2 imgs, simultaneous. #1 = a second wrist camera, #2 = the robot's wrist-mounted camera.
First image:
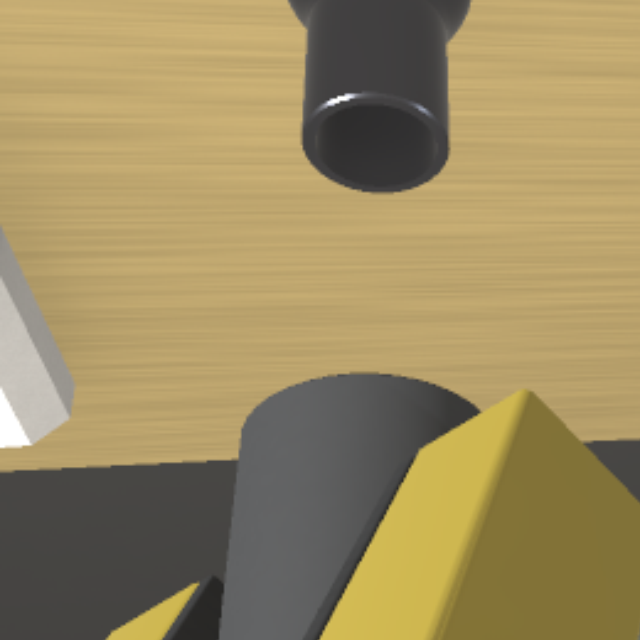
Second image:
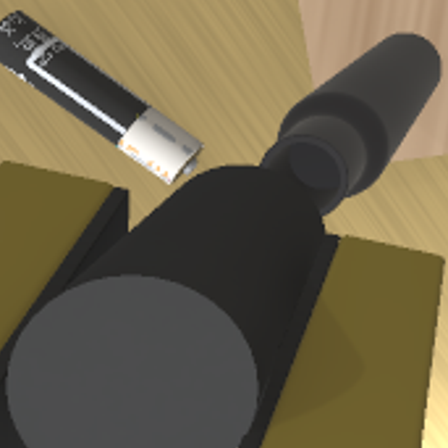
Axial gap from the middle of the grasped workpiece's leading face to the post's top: 26.9 mm
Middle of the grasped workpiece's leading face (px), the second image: (243, 243)
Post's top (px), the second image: (303, 178)

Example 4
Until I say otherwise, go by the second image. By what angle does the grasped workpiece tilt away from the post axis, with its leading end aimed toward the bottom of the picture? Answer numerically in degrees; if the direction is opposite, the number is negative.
-1

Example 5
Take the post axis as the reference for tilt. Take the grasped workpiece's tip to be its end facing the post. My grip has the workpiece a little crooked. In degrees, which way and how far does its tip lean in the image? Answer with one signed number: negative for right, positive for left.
2°

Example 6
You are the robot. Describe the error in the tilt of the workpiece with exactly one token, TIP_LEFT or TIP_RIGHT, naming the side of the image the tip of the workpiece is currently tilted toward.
TIP_LEFT
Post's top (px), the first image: (376, 146)
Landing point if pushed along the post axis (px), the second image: (303, 178)
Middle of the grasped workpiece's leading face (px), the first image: (372, 439)
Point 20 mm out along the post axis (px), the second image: (260, 223)
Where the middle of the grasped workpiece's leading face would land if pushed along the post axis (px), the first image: (376, 146)
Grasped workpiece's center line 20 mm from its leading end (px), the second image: (184, 322)
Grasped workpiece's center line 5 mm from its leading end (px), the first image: (368, 506)
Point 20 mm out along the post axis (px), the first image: (374, 355)
